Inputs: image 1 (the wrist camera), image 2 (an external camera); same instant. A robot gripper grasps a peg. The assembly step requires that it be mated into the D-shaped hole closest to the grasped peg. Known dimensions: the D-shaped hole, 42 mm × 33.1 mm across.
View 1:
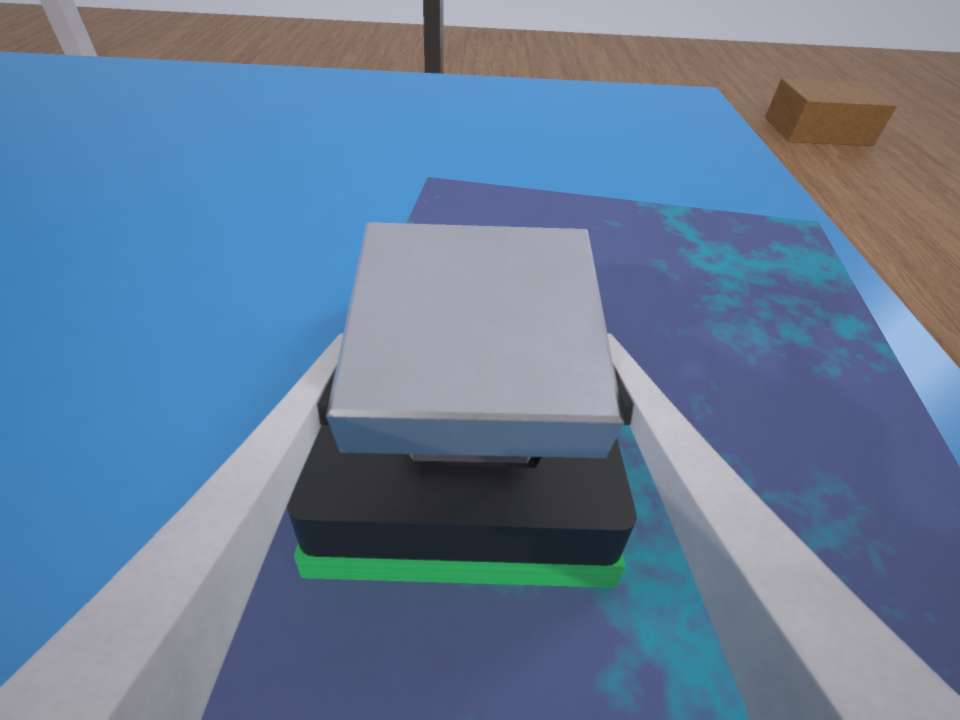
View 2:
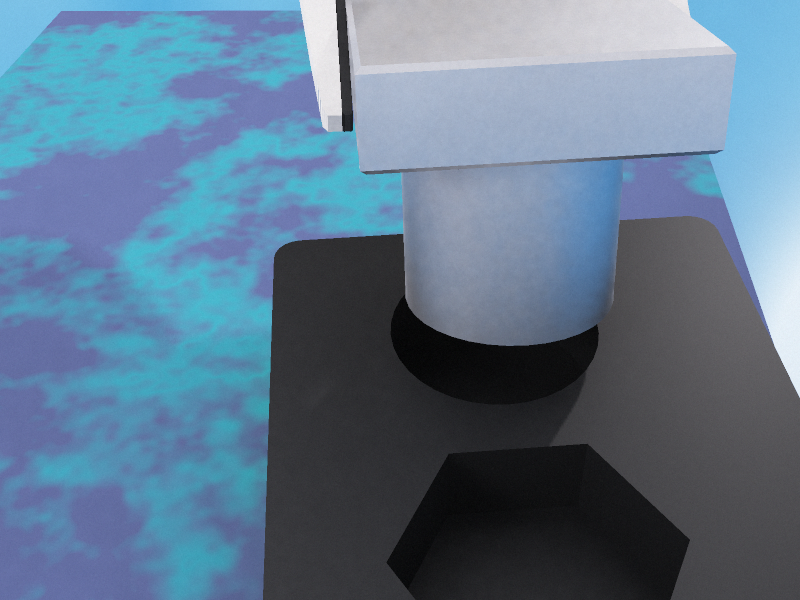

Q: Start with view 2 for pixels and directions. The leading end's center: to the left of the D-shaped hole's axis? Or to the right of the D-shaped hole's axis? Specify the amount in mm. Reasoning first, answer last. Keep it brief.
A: Leading end at (508, 291), D-shaped hole at (493, 327)
Gap along the axis ≈ 7.2 mm
Pushed straight in, it lands at (506, 317)
Its miss has a component of 12.3 px to the right
Scale that way ≈ 4.93 px/mm
Offset = 12.3 / 4.93 = 2.5 mm
Answer: 2.5 mm right

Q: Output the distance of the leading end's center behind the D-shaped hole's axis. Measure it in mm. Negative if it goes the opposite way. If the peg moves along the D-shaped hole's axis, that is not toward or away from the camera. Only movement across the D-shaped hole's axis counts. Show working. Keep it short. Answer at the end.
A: View 2: leading end at (508, 291), D-shaped hole at (493, 327)
View 1: leading end at (470, 426), D-shaped hole at (479, 436)
Let g be the gap along the axis, d the offset away from view 2's camera, and s the offset to the right in view 2
s ≈ 2.5 mm
In view 2 it looks 7.3 mm out along the axis: 0.73 g + 0.69 d - 0.01 s = 7.3
In view 1 it looks 2.6 mm out along the axis: 0.66 g - 0.75 d + 0.1 s = 2.6
Solving: g = 7.1 mm, d = 3.1 mm
Answer: 3.1

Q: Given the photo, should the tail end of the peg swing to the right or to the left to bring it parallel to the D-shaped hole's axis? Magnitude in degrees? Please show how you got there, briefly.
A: Leading end at (508, 291)
50 mm back along its center line: (513, 42)
If it were straight, that would be at (522, 68)
The difference has a component of 10.0 px to the left
At about 5.85 px/mm, that's 10.0 / 5.85 = 1.7 mm
Its tail end leans asin(1.7 / 50) = 2° that way, so its leading end points to the right
Answer: 2° right

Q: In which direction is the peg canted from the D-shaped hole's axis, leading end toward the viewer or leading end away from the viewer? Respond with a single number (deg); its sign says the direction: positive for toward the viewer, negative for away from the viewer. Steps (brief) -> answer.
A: Leading end at (508, 291)
50 mm back along its center line: (513, 42)
If it were straight, that would be at (522, 68)
The difference has a component of 31.5 px away from the viewer
At about 2.86 px/mm, that's 31.5 / 2.86 = 11.0 mm
Its tail end leans asin(11.0 / 50) = 13° that way, so its leading end points toward the viewer
Answer: 13
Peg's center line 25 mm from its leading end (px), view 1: (473, 381)
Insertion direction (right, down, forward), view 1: [-0.04, 0.77, 0.64]
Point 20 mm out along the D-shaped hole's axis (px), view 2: (497, 251)
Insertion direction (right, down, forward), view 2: [0.02, 0.74, 0.67]
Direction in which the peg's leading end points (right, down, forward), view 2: [0.03, 0.87, 0.49]
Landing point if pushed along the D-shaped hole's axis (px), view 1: (469, 442)
